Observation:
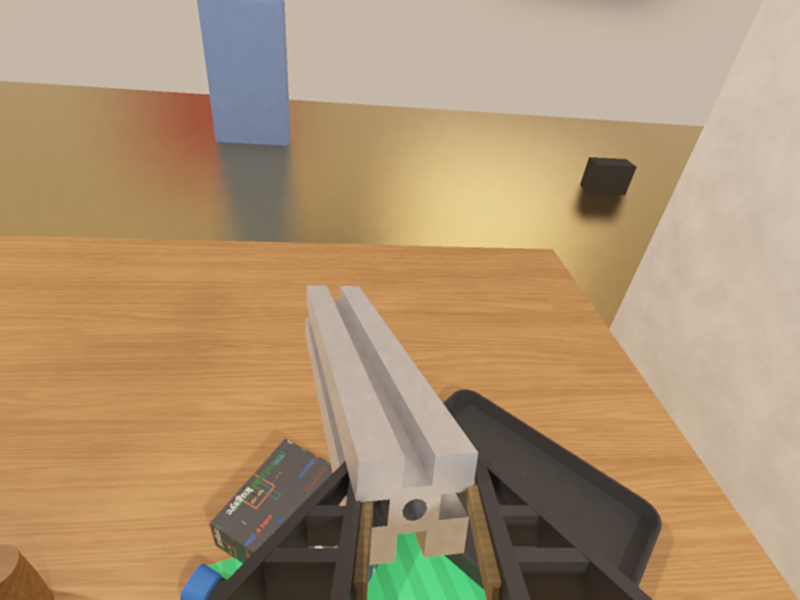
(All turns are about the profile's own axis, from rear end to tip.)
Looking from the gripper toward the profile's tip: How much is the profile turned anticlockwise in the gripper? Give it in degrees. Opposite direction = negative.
-4.9
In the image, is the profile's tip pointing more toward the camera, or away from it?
away
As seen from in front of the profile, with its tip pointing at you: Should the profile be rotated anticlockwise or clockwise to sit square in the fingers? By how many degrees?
clockwise, 4.9°
